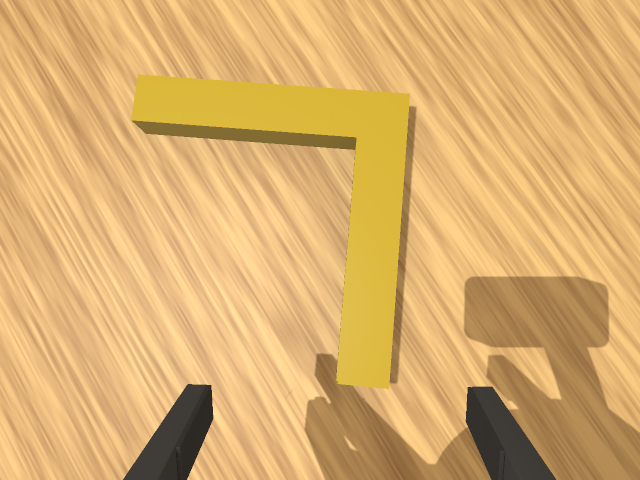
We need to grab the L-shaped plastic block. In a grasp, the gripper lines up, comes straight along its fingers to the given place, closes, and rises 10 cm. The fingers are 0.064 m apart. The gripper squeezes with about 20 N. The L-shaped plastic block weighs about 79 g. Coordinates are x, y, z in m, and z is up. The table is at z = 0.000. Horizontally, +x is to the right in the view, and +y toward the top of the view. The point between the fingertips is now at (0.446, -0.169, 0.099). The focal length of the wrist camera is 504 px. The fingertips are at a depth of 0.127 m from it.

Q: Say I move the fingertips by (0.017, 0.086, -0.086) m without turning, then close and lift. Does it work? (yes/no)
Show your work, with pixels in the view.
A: Open fingertips: (304, 167) and (448, 166)
Their height above the table: 0.013 m
Way in: clear.
The fingers overlap it by 0.007 m from their tips.
Width at the pads: 0.022 m
Once gripped, the pads press on it about 5° from head-on.
Weight: about 79 g
Center of mass: (316, 180)
The pads can hold that.
Answer: yes

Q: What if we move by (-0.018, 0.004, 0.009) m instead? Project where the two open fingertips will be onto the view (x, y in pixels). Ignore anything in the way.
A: (129, 390) and (397, 392)

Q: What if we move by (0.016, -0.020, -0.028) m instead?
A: (287, 453) and (500, 456)

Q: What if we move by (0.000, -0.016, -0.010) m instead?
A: (220, 455) and (459, 458)

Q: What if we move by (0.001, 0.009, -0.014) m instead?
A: (230, 361) and (457, 363)

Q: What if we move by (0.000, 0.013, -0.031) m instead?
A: (237, 342) and (440, 343)

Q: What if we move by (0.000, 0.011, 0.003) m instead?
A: (211, 358) and (467, 360)

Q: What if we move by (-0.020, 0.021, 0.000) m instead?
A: (140, 318) and (386, 319)

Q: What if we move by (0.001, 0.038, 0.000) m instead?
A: (221, 253) and (465, 253)
